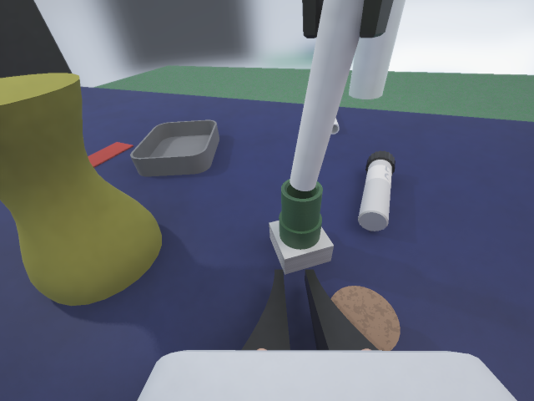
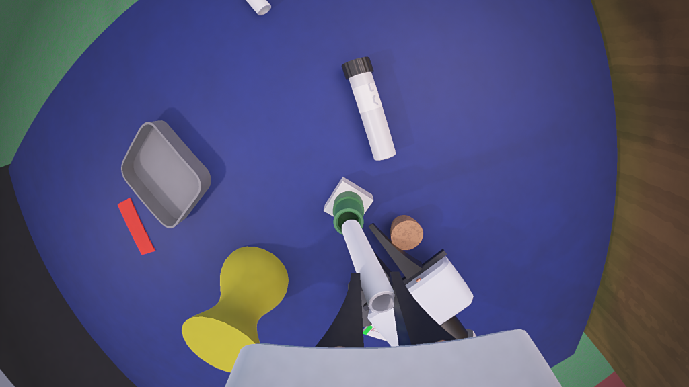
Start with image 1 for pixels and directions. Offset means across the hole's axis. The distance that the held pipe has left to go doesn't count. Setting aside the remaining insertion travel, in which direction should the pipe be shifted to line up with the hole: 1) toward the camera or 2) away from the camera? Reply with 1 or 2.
2
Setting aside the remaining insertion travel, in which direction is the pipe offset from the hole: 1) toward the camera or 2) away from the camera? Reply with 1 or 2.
1
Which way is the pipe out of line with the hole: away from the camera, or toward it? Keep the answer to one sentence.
It is out of line toward the camera.
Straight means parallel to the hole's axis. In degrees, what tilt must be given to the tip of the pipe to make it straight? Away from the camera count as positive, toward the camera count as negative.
-4.9°
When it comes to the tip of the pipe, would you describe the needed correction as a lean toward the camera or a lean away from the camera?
Toward
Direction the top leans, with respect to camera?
Toward the camera.
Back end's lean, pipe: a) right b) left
a
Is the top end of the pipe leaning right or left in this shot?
Right.
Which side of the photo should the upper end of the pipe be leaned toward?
The left.
